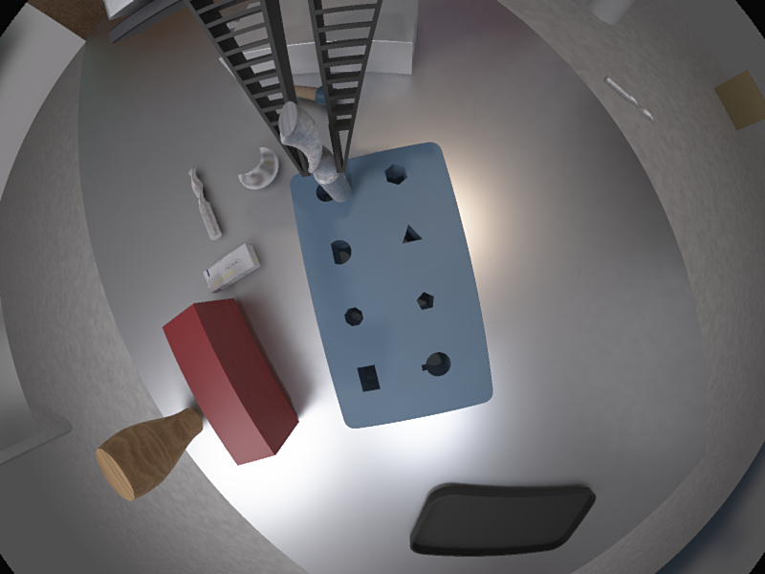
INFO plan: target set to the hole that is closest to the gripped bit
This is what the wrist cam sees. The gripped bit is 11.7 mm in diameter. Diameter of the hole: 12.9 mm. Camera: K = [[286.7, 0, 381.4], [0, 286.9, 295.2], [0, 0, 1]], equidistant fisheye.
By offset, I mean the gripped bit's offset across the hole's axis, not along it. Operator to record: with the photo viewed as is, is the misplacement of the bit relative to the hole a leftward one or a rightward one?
Rightward
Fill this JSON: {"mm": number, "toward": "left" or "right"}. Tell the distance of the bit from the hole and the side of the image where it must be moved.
{"mm": 9.4, "toward": "left"}
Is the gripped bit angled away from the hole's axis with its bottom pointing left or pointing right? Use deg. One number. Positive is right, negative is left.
-1
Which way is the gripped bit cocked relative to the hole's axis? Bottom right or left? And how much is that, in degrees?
Left, 1 degree
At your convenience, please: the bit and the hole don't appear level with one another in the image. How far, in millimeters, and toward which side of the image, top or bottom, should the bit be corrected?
Toward the top, 2.4 mm
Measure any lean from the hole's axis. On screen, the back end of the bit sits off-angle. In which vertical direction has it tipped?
Down
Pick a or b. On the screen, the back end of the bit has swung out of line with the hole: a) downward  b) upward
a
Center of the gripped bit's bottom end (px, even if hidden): (341,192)
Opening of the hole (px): (326,191)
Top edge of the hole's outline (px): (327,180)
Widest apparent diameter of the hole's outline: 23 px
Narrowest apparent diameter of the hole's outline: 20 px
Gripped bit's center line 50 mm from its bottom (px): (319,161)
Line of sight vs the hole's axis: 23 degrees
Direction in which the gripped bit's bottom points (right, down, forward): [0.04, -0.10, 0.99]
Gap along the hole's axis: 3.5 mm
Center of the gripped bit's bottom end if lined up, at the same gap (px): (325,189)
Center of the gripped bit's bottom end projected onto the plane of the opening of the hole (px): (342,194)
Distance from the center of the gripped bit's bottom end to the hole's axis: 9.7 mm
